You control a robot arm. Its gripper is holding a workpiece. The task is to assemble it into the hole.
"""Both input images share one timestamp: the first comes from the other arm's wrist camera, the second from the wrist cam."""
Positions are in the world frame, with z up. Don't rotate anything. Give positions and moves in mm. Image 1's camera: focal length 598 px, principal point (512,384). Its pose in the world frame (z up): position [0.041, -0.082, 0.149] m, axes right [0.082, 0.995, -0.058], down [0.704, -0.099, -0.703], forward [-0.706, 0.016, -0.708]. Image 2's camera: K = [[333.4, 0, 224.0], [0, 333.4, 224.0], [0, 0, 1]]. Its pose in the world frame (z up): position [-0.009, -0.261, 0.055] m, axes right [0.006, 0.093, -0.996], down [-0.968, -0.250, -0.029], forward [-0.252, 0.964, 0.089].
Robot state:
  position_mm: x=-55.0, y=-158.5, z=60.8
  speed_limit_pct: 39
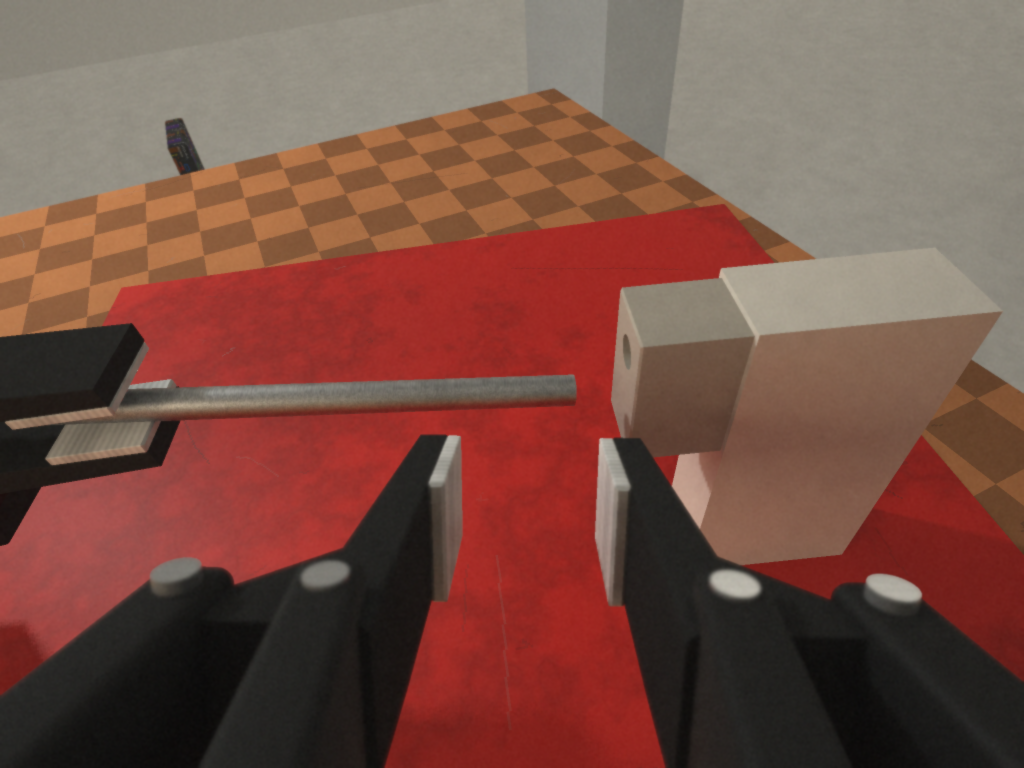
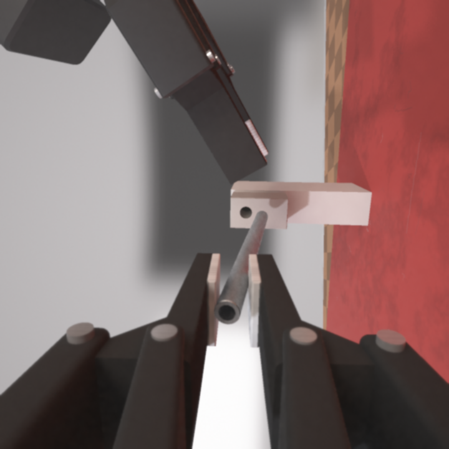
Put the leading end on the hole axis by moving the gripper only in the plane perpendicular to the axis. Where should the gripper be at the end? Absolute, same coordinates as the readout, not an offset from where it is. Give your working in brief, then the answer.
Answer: Now at x=-55.0, y=-158.5, z=60.8
Move by x=-0.4, y=0.0, z=9.9
x: -55.0 - 0.4 = -55.4
y: -158.5 + 0.0 = -158.5
z: 60.8 + 9.9 = 70.7
=> x=-55.4, y=-158.5, z=70.7
